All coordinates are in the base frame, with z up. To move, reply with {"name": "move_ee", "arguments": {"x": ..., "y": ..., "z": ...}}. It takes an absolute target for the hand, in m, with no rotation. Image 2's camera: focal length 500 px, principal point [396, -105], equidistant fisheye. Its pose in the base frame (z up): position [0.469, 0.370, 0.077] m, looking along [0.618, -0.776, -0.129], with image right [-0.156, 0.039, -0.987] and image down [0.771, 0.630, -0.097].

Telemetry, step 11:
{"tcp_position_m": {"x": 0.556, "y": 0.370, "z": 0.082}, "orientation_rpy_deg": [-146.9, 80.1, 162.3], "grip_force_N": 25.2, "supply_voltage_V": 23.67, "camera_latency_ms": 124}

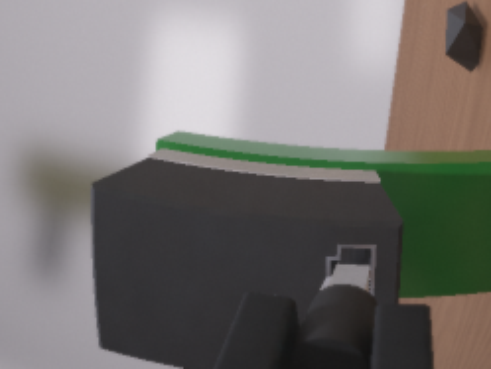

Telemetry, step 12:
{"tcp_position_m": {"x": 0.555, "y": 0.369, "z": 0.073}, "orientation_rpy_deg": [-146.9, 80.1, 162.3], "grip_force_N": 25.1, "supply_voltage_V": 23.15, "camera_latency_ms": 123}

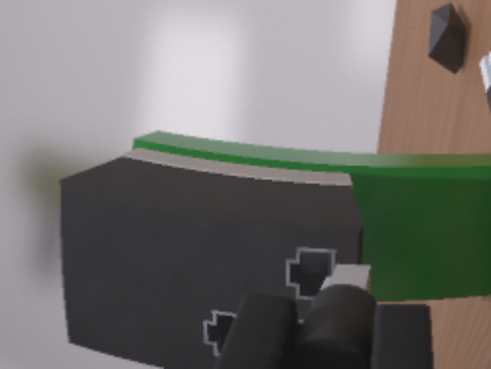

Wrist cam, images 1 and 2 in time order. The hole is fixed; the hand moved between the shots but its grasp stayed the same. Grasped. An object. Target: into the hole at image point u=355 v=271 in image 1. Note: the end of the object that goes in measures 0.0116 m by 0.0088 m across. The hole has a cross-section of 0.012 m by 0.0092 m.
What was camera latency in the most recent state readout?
123 ms

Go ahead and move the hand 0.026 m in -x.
{"name": "move_ee", "arguments": {"x": 0.529, "y": 0.369, "z": 0.073}}

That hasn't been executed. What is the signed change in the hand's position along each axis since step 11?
{"x": -0.001, "y": -0.001, "z": -0.009}
